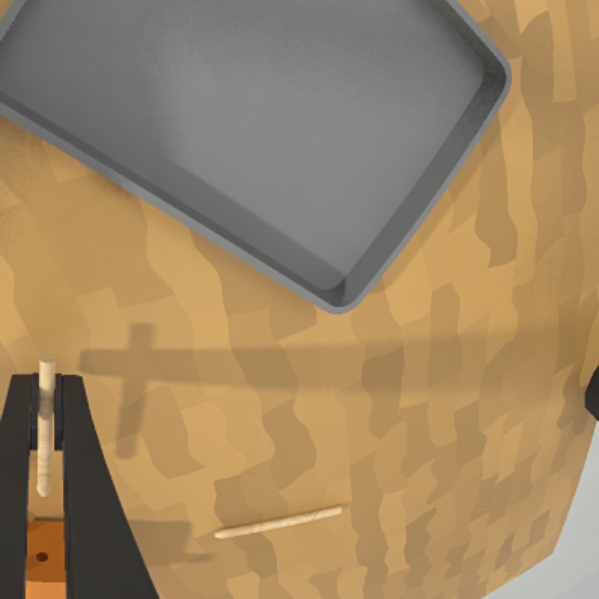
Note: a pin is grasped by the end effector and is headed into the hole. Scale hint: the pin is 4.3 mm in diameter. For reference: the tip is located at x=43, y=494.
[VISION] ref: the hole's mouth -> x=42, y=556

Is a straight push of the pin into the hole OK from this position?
Yes. It's lined up and straight, so guide it straight in.
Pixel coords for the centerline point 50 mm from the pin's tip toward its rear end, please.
x=47, y=378
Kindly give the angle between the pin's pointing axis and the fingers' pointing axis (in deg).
90 deg
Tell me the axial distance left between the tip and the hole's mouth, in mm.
39 mm
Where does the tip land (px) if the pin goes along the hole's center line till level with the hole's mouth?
x=42, y=556
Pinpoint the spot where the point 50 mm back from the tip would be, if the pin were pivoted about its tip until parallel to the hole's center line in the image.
x=46, y=378
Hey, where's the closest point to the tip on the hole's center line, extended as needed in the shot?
x=43, y=494
